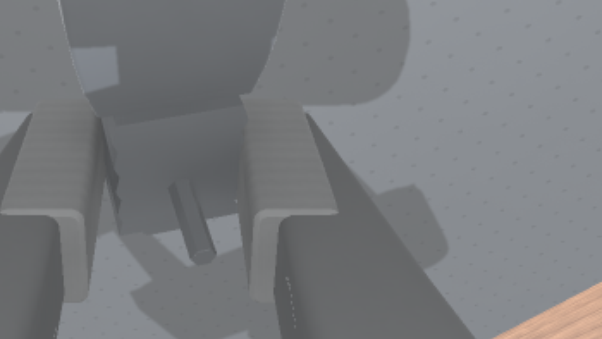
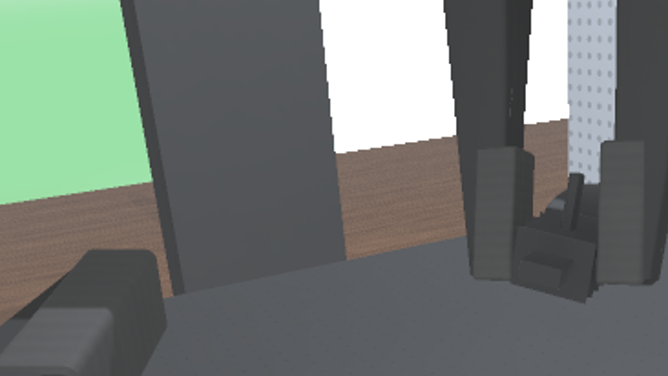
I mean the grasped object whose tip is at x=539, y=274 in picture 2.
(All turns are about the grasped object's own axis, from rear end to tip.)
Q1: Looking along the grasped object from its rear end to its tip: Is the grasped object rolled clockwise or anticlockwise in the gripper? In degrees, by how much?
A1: 13 degrees anticlockwise
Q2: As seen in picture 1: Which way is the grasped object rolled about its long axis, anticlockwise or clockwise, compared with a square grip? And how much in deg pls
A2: 13 degrees anticlockwise
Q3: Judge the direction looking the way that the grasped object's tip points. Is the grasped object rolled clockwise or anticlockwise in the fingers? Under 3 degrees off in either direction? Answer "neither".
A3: anticlockwise
